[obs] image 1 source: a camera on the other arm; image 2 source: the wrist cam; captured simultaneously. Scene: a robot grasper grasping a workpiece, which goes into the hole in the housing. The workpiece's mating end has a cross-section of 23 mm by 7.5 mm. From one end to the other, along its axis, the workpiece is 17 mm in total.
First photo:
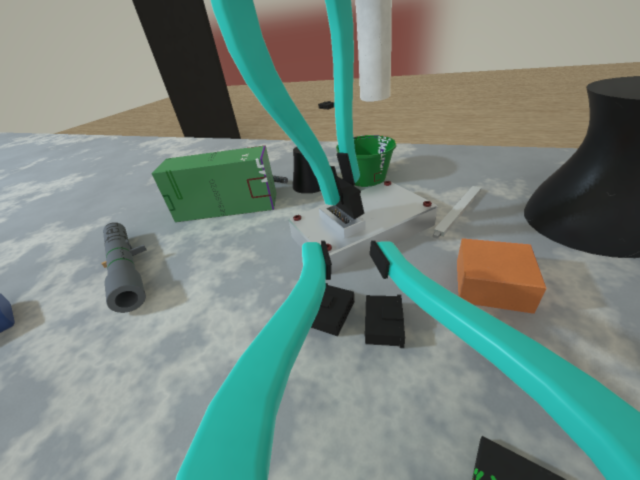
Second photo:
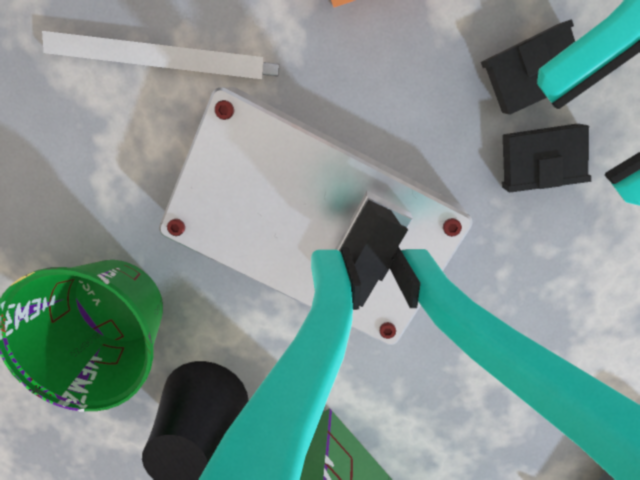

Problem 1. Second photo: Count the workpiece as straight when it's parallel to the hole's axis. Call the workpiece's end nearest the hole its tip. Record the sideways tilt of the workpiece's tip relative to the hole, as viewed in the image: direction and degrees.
Left, 9.0°
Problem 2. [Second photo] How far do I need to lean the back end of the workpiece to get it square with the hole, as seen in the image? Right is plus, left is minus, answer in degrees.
-9.0°
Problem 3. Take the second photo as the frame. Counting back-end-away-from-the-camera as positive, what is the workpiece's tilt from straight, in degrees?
5.2 degrees
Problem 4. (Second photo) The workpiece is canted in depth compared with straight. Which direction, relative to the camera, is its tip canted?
Toward the camera
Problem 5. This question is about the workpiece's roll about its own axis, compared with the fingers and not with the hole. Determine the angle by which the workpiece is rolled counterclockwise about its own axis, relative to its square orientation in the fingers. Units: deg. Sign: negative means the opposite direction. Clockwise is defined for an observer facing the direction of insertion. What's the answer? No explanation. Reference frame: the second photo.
-24.8
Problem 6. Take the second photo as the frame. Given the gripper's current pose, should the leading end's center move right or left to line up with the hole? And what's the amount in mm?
Right, 1.3 mm
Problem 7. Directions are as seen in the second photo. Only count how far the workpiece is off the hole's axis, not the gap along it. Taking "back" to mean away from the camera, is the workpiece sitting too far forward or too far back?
too far forward
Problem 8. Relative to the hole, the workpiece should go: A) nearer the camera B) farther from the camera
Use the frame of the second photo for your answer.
B
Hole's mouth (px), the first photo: x=340, y=213
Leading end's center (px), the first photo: x=348, y=209
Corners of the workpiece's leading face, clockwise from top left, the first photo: x=334, y=204, x=343, y=199, x=364, y=213, x=354, y=220
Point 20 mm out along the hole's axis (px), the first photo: x=338, y=184
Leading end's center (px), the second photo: x=360, y=238
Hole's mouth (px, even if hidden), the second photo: x=365, y=251
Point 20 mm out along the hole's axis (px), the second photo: x=366, y=276
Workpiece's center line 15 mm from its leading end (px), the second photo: x=369, y=260
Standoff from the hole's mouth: 3.6 mm
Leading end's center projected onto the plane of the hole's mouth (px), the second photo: x=360, y=235
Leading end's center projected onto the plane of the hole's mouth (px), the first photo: x=349, y=214
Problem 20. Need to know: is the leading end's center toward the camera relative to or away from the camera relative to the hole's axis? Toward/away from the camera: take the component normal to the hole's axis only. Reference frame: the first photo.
Toward
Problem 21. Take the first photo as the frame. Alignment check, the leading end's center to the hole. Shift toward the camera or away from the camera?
Away
